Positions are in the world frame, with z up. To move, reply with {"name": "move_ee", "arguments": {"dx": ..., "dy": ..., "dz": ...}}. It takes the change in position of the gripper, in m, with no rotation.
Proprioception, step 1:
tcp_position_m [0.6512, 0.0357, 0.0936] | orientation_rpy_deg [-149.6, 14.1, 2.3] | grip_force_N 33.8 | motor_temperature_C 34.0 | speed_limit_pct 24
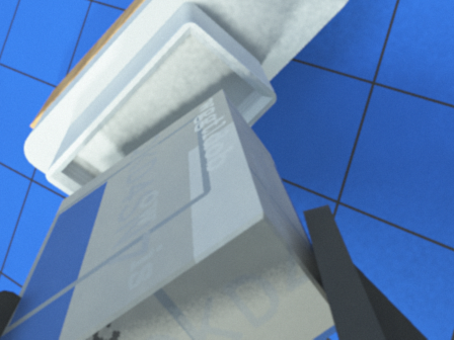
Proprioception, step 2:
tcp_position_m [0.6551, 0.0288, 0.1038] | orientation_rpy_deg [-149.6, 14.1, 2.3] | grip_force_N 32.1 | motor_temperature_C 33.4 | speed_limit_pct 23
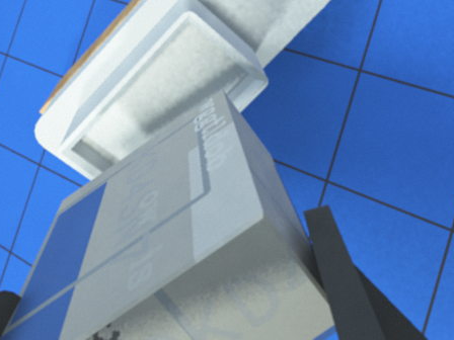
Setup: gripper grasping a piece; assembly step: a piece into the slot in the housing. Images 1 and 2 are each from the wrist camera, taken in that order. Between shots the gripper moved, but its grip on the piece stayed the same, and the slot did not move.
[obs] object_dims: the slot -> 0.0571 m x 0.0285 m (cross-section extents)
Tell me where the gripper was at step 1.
[0.6512, 0.0357, 0.0936]

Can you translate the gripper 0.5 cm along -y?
{"name": "move_ee", "arguments": {"dx": 0.0000, "dy": -0.0050, "dz": 0.0000}}
